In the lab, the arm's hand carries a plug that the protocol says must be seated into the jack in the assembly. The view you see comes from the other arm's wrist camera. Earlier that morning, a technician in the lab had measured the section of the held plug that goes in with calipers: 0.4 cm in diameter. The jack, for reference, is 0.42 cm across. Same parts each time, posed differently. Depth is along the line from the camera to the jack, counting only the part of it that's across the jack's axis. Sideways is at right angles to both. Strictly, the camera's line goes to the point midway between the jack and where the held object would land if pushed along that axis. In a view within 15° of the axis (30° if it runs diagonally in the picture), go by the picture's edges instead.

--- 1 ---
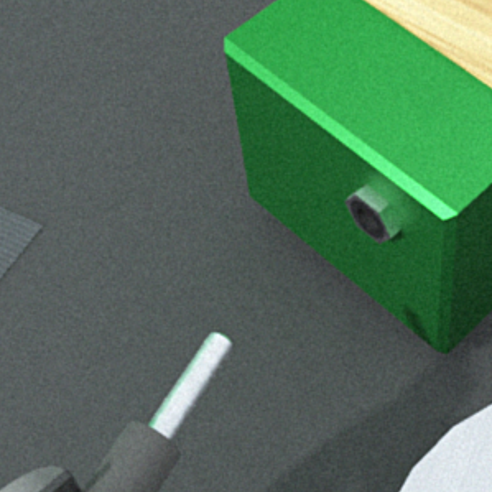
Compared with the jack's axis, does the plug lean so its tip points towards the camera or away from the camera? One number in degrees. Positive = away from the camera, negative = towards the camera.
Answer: +10

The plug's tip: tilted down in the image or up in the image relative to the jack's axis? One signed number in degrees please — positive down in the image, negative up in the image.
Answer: -15
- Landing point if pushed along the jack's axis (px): x=367, y=214

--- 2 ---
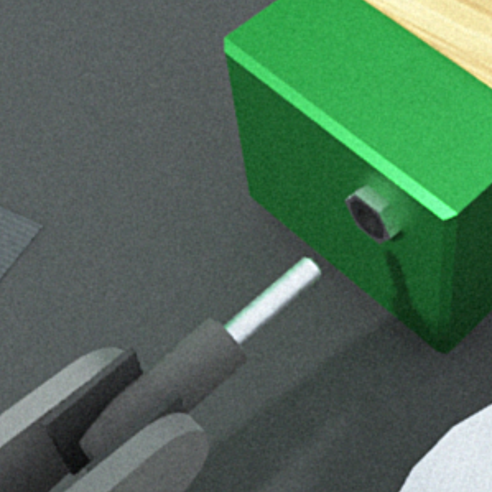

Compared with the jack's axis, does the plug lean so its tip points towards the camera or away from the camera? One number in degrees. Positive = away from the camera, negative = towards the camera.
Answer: 0

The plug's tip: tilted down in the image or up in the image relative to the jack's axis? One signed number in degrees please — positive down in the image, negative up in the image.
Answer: 0
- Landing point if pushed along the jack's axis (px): x=367, y=219

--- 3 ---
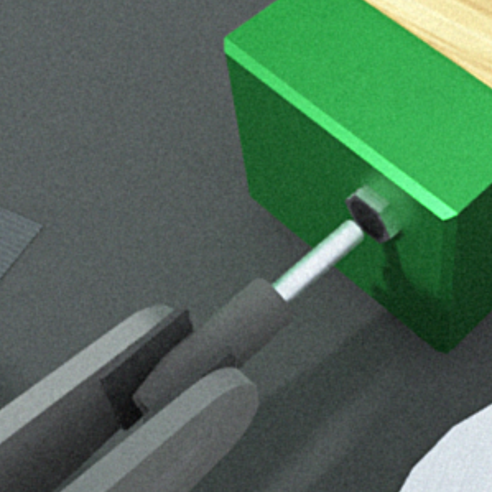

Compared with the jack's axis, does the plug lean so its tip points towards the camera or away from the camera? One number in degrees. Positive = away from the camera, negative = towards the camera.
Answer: 0

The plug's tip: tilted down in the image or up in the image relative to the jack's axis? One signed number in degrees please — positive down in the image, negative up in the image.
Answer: 0
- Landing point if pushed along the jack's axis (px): x=367, y=219

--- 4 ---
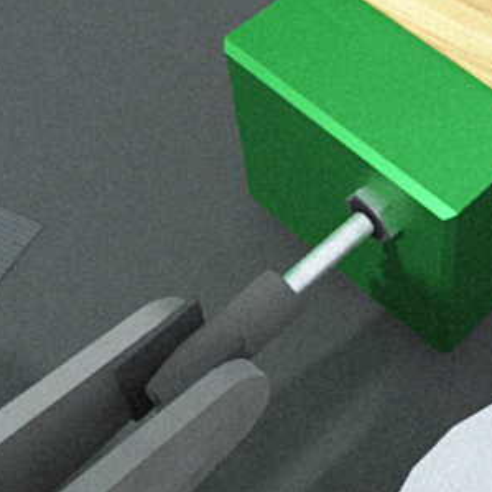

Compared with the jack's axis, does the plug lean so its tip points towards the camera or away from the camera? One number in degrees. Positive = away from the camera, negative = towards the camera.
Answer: 0

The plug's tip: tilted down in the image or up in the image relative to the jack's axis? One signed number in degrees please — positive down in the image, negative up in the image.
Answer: 0
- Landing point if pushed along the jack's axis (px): x=367, y=219

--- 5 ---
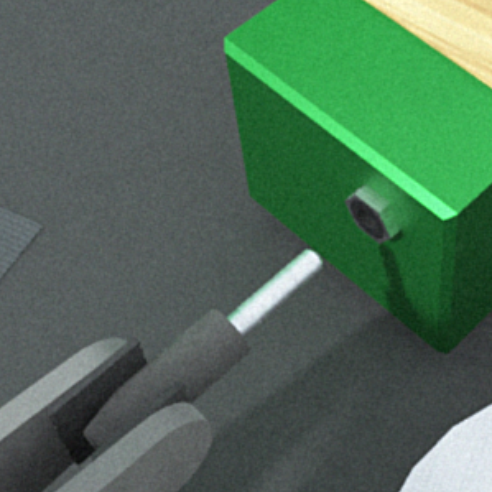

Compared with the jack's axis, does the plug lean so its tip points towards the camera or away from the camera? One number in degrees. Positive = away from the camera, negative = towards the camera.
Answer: 0

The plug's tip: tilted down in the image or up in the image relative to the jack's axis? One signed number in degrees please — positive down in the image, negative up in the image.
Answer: 0
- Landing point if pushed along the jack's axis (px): x=362, y=217

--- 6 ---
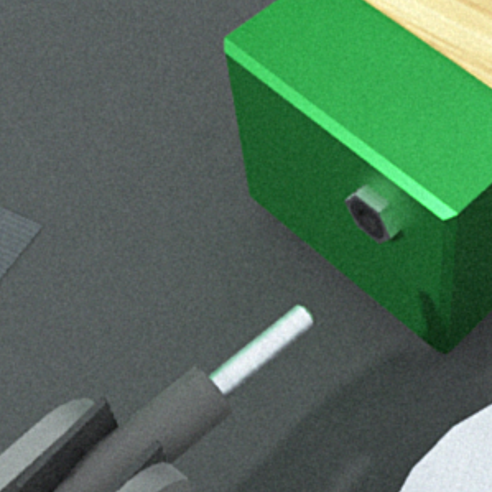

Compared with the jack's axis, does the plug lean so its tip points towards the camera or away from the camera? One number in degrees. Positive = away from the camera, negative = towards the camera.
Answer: -1

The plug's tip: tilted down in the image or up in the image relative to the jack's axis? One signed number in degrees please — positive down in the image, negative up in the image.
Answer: +2
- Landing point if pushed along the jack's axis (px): x=395, y=235

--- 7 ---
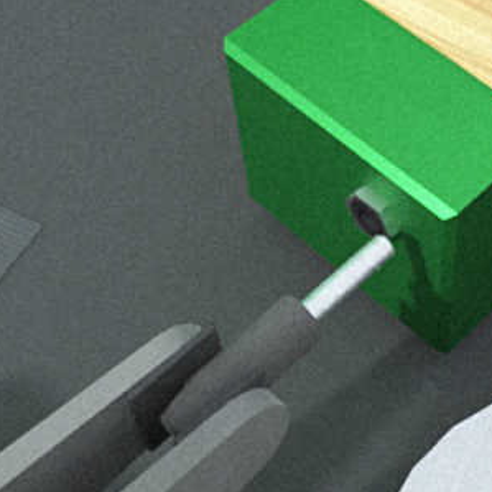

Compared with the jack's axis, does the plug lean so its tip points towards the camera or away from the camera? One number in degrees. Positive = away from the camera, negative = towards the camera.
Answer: 0

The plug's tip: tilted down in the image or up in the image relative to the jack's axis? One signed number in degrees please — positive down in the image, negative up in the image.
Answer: 0
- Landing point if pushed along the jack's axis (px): x=396, y=235
